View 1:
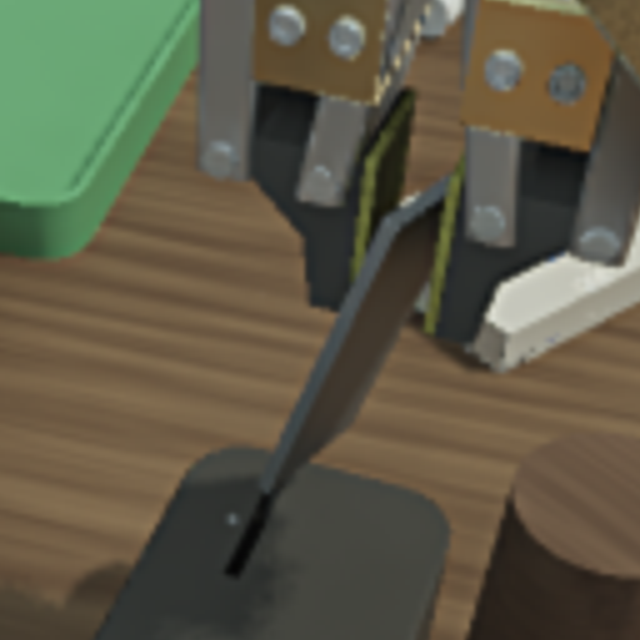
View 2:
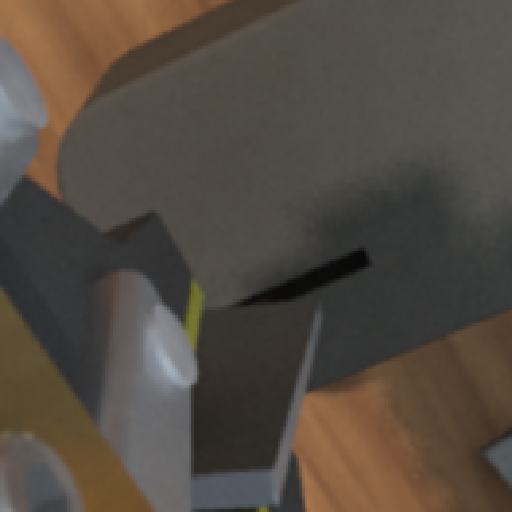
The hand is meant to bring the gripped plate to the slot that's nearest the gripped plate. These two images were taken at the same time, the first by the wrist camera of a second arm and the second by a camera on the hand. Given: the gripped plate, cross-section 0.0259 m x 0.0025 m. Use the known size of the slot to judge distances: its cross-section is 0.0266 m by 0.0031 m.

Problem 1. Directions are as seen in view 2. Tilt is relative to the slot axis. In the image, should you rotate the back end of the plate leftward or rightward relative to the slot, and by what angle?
Rightward, 7°
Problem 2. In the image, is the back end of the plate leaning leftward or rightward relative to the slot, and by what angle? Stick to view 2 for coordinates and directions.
Leftward, 7°
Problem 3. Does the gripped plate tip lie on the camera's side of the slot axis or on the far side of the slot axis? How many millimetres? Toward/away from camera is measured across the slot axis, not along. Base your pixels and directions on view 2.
3 mm to the camera's side
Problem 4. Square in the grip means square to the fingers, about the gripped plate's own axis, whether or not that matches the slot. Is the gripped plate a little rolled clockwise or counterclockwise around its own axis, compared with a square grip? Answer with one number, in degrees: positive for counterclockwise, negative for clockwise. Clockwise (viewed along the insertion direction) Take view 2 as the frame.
-18
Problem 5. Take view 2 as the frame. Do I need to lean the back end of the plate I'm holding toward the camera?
No.
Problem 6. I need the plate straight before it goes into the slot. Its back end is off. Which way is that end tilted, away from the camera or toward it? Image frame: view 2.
Toward the camera.
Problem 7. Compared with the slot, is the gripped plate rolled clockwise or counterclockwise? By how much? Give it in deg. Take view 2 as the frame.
18° clockwise
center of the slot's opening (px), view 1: (255, 526)
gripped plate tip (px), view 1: (305, 455)
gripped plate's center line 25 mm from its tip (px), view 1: (356, 354)
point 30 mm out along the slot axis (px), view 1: (263, 397)
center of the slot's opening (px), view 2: (282, 293)
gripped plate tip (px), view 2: (219, 317)
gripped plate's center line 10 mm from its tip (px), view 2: (205, 335)
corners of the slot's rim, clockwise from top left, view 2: (193, 321), (364, 246), (372, 265), (204, 338)
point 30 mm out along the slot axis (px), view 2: (290, 405)
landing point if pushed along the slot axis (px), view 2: (222, 272)
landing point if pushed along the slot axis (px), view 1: (299, 513)
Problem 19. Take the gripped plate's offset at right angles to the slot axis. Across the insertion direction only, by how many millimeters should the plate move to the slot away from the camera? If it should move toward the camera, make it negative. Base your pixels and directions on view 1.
-4 mm
